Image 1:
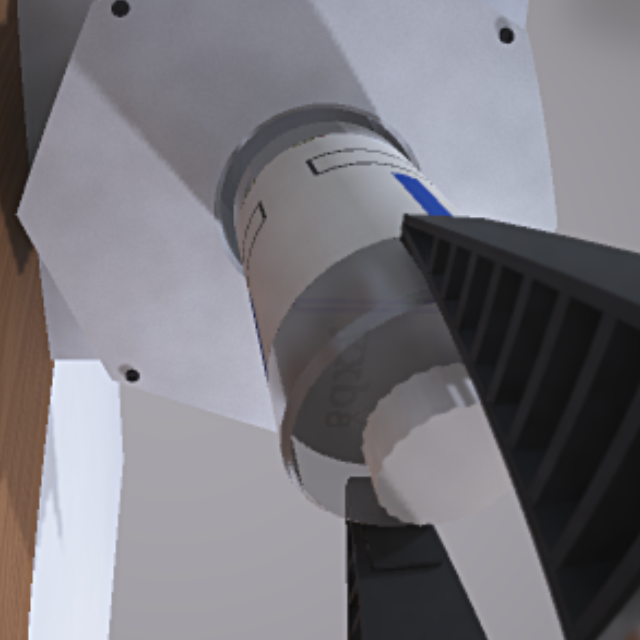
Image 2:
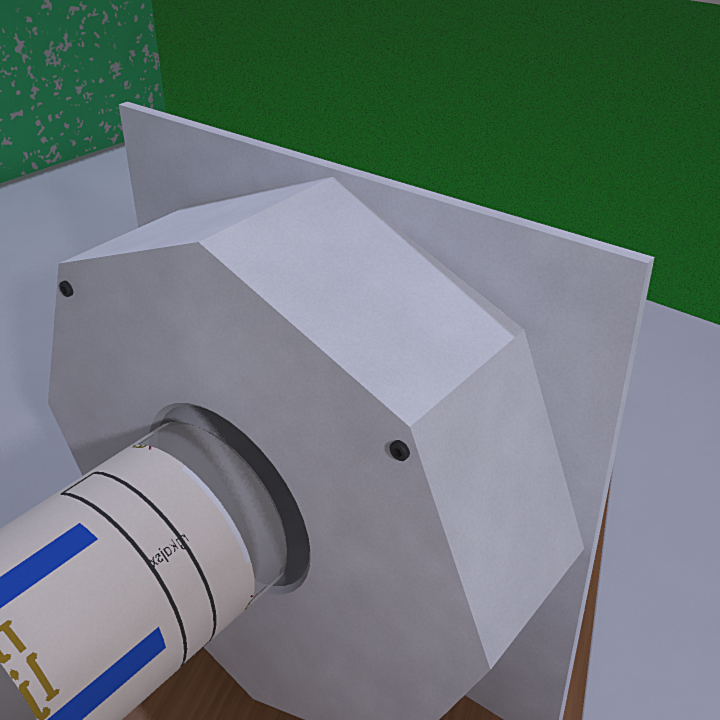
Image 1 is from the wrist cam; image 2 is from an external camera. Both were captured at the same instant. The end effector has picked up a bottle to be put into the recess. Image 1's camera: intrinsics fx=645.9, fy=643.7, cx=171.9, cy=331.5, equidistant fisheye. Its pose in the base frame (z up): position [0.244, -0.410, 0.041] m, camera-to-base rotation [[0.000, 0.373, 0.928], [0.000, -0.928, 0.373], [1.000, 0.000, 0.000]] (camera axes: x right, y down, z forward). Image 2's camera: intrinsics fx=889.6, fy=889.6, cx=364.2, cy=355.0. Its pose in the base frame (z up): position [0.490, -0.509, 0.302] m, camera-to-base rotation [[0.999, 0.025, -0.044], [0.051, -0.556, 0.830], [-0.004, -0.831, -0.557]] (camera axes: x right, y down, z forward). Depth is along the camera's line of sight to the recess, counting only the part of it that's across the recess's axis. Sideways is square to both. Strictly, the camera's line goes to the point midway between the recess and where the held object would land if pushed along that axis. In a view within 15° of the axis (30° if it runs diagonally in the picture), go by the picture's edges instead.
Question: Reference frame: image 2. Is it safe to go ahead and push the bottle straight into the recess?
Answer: Yes. It's lined up and straight, so slide it straight in.
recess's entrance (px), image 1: (322, 208)
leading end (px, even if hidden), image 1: (326, 210)
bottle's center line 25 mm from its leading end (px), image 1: (342, 240)
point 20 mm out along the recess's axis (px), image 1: (335, 232)
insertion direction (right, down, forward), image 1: [0.00, -0.55, 0.84]
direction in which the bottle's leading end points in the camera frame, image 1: [0.00, -0.55, 0.84]
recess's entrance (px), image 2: (225, 501)
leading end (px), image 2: (219, 503)
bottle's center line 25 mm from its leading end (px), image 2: (162, 546)
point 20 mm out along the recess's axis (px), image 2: (181, 535)
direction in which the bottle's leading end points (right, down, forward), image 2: [0.61, -0.44, 0.66]
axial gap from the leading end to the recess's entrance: 2.3 mm
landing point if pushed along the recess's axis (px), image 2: (224, 499)
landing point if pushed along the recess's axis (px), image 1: (324, 207)
